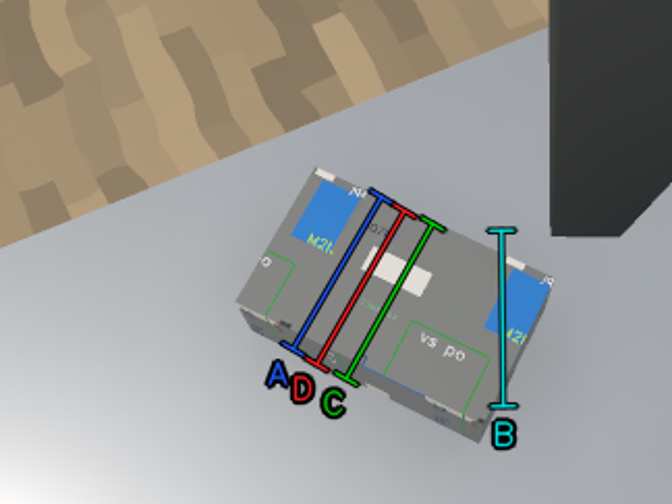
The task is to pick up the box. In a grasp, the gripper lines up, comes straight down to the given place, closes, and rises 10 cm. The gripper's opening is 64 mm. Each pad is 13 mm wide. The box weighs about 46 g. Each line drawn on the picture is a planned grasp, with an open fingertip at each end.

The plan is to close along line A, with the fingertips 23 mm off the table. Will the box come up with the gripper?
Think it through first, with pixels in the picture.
Open fingertips: (293, 349) and (381, 197)
Way in: clear.
The fingers overlap it by 13 mm from their tips.
Width at the pads: 55 mm
Once gripped, the pads press on it head-on.
Weight: about 46 g
Center of mass: (397, 305), 24 mm horizontally from the middle of where it's gripped
The pads can hold that.
Answer: Yes
